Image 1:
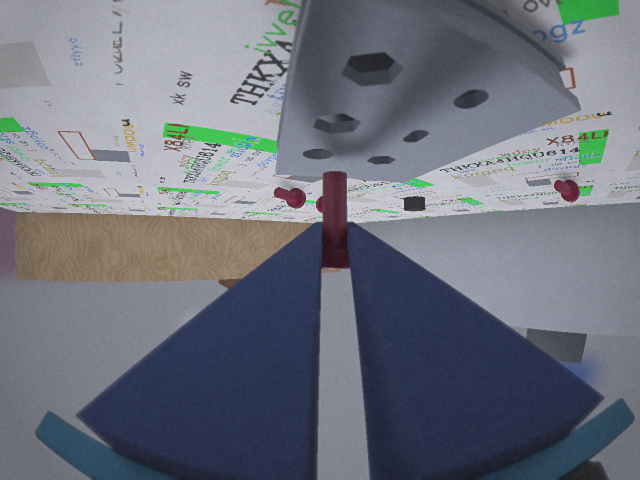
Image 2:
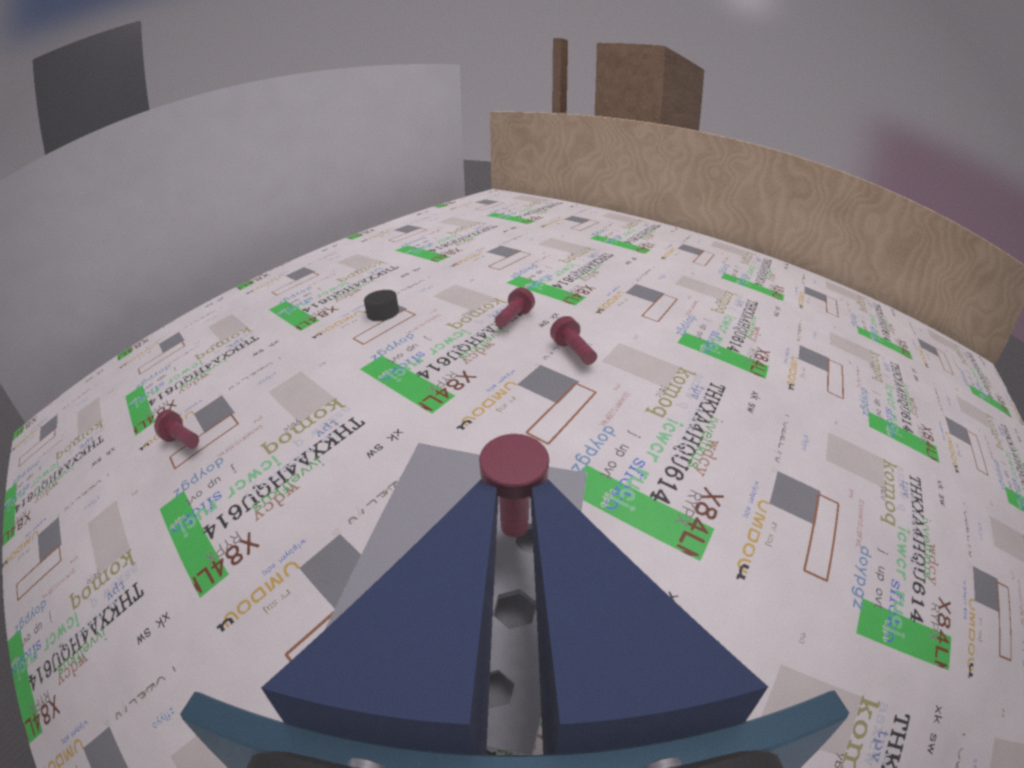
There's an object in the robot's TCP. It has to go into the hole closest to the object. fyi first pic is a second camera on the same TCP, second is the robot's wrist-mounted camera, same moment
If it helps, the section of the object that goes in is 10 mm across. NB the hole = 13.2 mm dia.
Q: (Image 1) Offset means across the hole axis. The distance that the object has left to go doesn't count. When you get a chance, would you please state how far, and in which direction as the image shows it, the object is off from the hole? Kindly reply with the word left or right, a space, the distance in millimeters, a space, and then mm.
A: right 6.8 mm
